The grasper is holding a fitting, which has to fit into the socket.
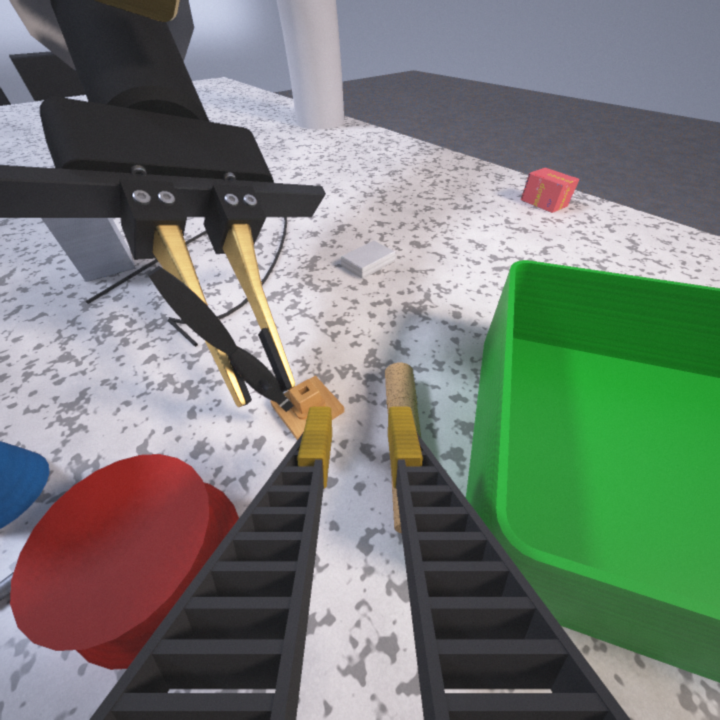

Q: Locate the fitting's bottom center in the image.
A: (288, 407)
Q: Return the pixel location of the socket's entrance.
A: (303, 390)
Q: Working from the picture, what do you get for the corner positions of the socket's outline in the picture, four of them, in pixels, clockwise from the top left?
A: (297, 390), (306, 385), (309, 390), (301, 394)
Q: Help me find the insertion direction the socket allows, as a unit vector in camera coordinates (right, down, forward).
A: [0.01, 0.68, 0.73]
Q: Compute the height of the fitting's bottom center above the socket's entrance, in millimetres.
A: 5.0
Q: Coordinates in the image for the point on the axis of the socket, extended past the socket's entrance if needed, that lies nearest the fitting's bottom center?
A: (302, 383)
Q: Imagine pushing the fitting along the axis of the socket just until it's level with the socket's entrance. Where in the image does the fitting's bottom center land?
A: (290, 413)
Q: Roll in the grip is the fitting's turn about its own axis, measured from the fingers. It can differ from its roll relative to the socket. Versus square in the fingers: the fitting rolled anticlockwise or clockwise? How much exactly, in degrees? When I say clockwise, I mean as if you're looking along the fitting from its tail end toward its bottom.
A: Hard to tell from this view: probably between 19° clockwise and 14° anticlockwise. I'd look again from closer, or from another side.
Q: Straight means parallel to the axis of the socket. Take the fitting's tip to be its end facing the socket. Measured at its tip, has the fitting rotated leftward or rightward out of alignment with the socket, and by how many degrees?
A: Rightward, 18°
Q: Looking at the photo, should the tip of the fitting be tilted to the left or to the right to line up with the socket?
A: To the left.
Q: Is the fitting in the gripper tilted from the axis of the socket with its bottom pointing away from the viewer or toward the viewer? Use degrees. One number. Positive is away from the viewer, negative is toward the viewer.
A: 1
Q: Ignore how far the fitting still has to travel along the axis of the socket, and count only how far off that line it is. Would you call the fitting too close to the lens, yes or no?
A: Yes
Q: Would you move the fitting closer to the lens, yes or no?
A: No
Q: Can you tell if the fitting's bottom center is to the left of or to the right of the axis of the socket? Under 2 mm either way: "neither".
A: Left
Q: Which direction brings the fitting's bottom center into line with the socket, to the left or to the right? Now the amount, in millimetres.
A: 8.4 mm right
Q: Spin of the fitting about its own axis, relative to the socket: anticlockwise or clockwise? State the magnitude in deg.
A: Can't tell exactly from this view: probably between 22° clockwise and 12° anticlockwise. I'd look again from closer, or from another side.
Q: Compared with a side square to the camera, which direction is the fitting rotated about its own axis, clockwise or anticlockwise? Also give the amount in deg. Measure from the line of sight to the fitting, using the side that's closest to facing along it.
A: Unclear from this view: somewhere between 18° clockwise and 15° anticlockwise. A closer look or another angle would help.
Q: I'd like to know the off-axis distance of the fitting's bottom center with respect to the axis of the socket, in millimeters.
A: 13.8
